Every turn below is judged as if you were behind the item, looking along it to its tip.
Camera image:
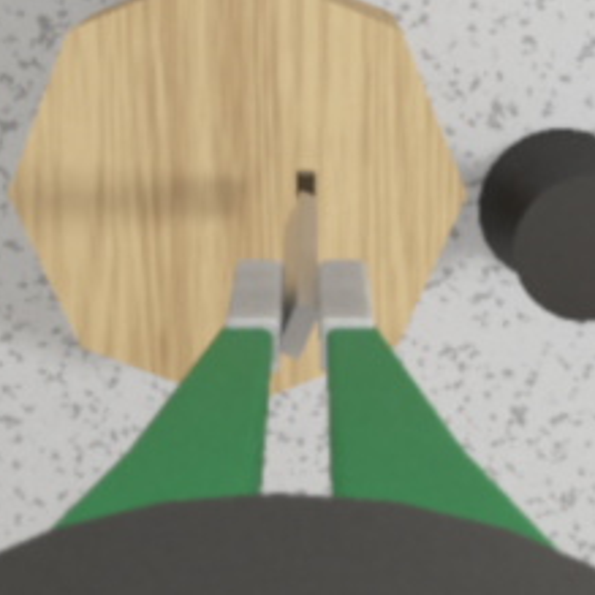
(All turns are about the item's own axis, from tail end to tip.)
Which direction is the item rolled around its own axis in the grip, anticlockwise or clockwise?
clockwise

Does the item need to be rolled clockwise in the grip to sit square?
no
